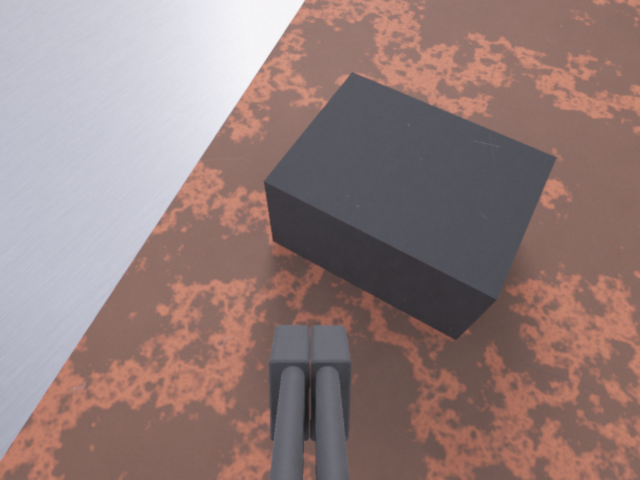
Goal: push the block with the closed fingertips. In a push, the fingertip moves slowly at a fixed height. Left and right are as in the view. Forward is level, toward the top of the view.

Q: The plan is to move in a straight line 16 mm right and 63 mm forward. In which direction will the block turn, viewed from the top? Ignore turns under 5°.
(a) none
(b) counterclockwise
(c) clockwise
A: c

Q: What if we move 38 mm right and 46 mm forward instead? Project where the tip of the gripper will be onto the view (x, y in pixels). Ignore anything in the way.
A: (422, 224)

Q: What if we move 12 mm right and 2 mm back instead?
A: (353, 369)

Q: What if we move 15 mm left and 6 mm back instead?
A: (255, 382)

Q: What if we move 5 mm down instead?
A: (310, 366)
